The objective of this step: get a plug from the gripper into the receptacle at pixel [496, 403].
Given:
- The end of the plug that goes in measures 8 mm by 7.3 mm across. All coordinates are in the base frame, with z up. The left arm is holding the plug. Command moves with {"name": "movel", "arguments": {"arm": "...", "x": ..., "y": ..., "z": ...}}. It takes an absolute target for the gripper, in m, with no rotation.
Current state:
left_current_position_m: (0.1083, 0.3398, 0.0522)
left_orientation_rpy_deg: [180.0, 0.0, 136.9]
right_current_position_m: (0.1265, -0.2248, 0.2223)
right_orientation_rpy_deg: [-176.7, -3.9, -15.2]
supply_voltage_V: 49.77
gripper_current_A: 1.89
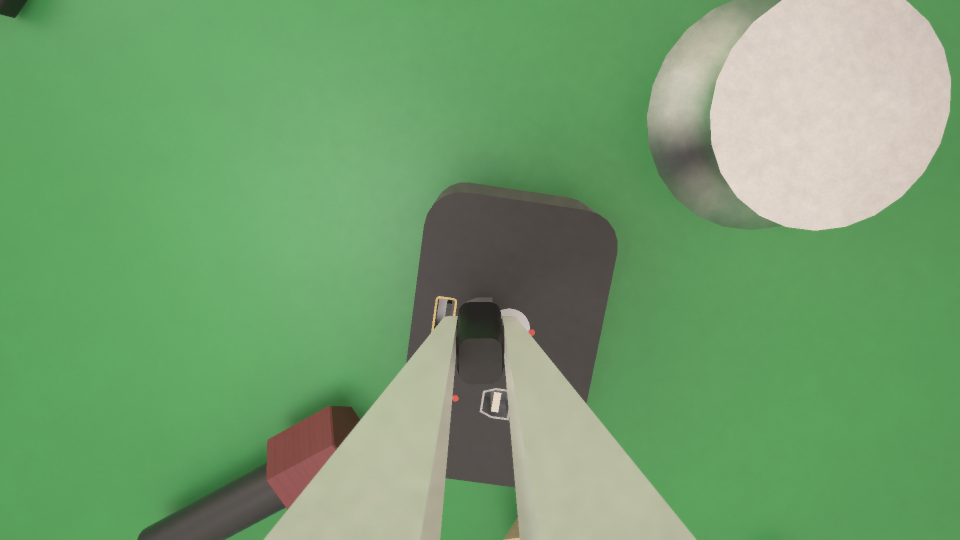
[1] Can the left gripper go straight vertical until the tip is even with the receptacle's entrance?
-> {"name": "movel", "arguments": {"arm": "left", "x": 0.1083, "y": 0.3398, "z": 0.0493}}
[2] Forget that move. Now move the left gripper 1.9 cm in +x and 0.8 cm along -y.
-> {"name": "movel", "arguments": {"arm": "left", "x": 0.1273, "y": 0.3318, "z": 0.0522}}
